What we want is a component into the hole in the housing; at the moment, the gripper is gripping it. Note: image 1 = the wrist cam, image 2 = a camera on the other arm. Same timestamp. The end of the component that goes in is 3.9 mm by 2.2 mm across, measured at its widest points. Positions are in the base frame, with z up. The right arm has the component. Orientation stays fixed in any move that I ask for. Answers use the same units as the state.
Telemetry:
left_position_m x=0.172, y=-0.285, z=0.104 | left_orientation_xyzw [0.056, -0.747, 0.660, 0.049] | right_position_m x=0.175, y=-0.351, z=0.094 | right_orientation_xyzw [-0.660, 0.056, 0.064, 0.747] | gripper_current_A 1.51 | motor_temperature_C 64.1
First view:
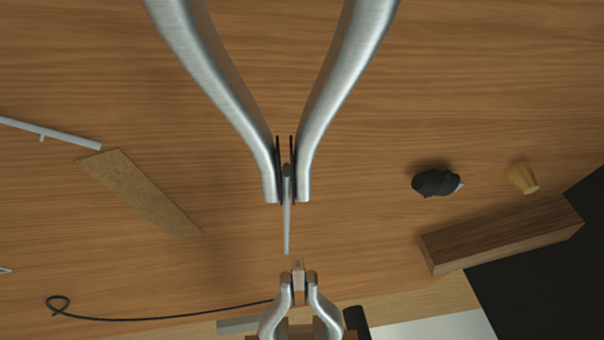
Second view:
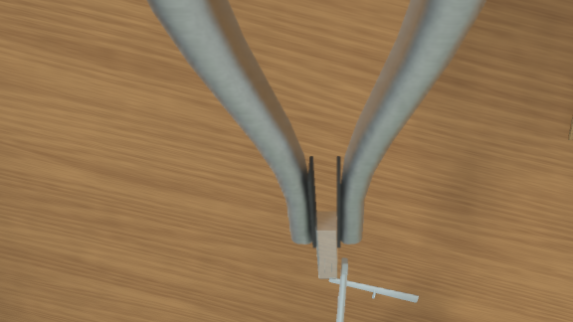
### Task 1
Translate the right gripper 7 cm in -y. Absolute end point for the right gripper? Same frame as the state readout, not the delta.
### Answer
x=0.175, y=-0.421, z=0.094
